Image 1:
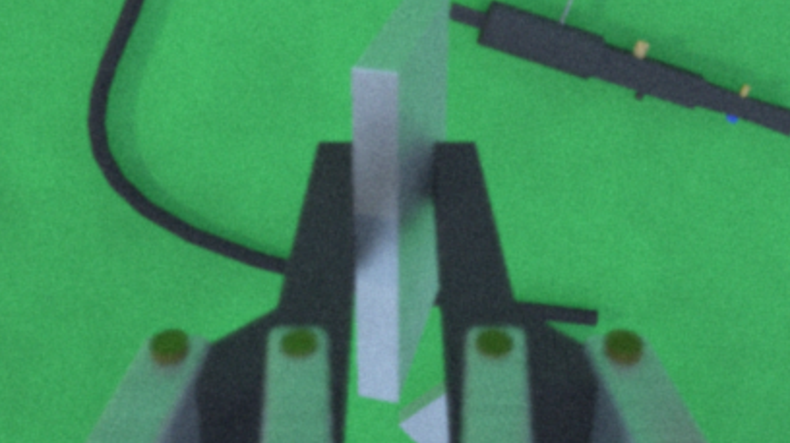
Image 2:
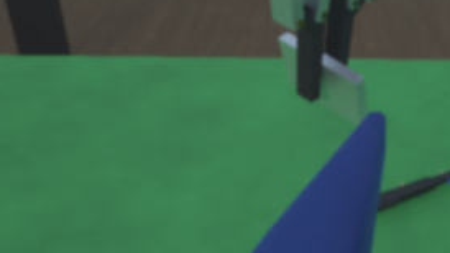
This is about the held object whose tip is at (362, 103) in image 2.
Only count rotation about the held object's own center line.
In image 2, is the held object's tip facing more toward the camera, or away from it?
Toward

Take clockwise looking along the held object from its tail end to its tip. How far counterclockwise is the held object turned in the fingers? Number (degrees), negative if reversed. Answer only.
-14.6
